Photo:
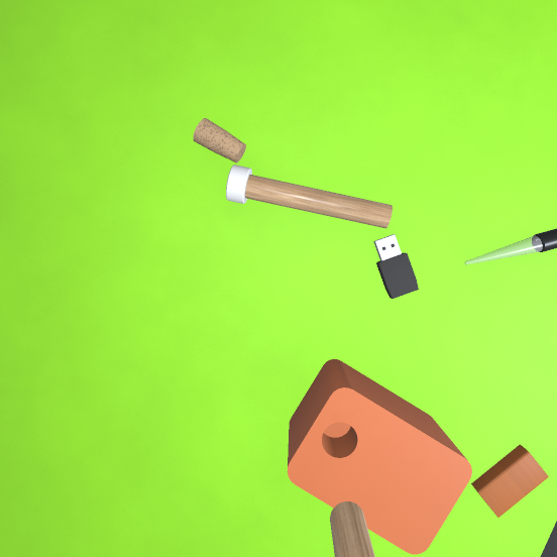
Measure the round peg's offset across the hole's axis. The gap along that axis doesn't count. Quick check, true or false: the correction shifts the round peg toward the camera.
True
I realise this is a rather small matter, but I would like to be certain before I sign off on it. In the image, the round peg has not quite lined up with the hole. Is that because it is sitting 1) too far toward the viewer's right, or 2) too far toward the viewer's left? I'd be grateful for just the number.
2
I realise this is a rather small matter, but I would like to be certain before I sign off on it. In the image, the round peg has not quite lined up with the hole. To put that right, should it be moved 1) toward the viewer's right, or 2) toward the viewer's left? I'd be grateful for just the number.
1
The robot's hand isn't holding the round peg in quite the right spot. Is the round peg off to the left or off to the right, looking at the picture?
It's off to the left.
